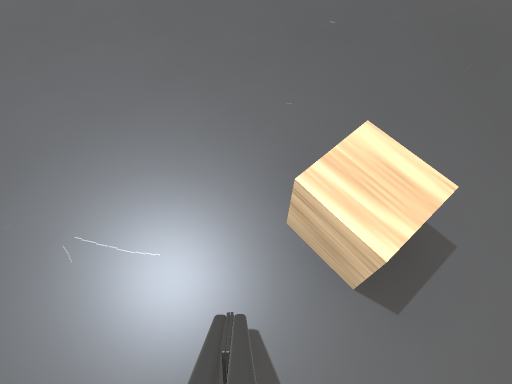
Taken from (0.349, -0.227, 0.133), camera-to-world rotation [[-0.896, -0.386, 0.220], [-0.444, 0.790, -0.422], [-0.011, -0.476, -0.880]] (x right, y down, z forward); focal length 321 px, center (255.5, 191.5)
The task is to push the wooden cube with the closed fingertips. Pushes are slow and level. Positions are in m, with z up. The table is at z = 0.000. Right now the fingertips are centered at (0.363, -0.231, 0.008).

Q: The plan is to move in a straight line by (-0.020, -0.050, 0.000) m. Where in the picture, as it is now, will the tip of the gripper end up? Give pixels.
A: (332, 237)

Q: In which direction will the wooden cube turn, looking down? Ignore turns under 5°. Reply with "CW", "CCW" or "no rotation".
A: no rotation

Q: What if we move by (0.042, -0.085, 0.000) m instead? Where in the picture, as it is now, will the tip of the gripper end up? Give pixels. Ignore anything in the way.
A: (238, 125)
